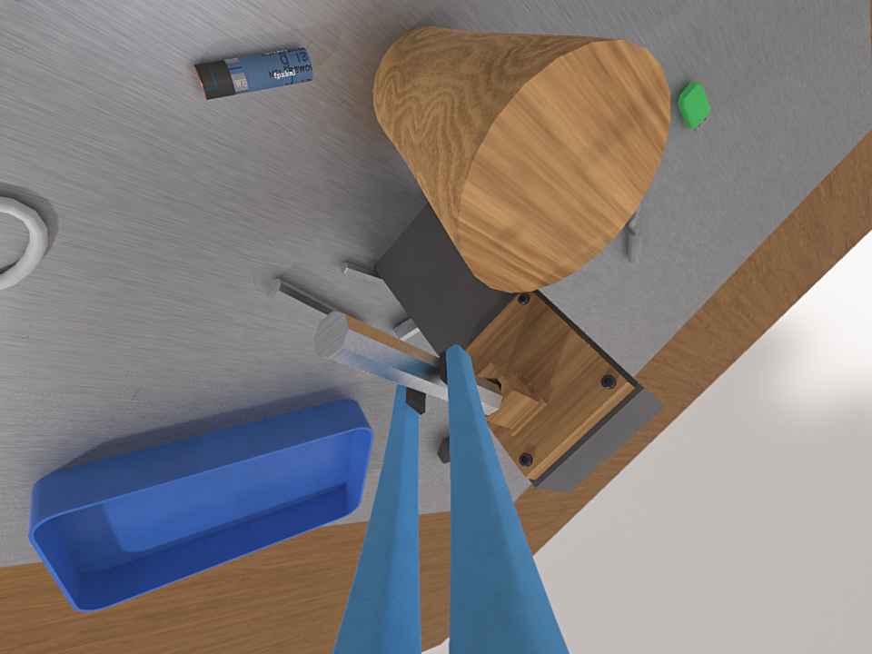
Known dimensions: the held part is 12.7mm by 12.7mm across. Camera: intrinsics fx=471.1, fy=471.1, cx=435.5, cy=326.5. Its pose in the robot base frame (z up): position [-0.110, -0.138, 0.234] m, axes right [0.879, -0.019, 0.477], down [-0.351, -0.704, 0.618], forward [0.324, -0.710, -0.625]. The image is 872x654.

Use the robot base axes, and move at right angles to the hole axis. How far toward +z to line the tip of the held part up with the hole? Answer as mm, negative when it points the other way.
-7
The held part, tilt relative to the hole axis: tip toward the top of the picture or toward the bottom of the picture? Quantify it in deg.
0 degrees
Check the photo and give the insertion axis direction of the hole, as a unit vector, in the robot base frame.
[0.64, -0.77, 0.00]
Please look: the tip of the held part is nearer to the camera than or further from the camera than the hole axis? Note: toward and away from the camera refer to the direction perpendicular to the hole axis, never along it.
Nearer
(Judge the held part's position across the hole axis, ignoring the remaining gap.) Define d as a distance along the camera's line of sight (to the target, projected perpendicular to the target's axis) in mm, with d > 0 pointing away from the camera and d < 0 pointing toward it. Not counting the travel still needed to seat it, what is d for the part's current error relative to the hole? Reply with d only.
-6
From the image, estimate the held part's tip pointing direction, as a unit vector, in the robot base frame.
[0.64, -0.77, 0.00]
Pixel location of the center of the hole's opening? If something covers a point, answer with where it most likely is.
(487, 390)
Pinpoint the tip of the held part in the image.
(487, 398)
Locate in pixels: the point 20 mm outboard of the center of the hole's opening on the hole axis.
(462, 379)
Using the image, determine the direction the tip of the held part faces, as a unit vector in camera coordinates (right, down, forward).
[0.58, 0.32, 0.75]
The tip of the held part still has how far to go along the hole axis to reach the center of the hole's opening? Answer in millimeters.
7 mm
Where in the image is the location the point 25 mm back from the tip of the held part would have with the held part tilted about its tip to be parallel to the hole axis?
(454, 384)
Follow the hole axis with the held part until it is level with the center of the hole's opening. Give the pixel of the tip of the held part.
(496, 402)
